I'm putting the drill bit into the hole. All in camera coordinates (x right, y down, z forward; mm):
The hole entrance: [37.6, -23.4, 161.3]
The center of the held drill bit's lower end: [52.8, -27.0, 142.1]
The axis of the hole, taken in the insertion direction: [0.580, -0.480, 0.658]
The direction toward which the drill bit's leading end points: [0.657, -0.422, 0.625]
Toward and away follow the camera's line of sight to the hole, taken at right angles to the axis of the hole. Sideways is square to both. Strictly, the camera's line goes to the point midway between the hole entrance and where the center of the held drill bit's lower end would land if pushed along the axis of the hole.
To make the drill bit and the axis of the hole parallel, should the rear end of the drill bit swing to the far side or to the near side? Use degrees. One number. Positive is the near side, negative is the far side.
1.7
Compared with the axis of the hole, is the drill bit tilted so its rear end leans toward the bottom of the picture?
no
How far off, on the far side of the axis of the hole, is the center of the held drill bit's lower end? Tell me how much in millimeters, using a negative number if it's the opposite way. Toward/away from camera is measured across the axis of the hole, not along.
-22.8
